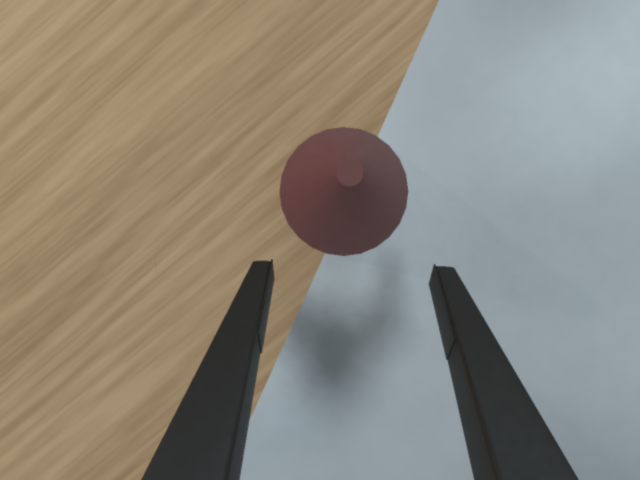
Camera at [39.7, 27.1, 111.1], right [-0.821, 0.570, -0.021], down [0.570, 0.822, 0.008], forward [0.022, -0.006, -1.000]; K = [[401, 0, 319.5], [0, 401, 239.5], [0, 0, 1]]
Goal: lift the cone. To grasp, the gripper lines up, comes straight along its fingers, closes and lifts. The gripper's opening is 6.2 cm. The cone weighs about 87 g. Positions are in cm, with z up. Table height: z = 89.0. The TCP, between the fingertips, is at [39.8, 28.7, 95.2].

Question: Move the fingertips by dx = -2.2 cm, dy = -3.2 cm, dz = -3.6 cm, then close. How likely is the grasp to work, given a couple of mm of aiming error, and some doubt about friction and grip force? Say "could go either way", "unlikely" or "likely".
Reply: could go either way
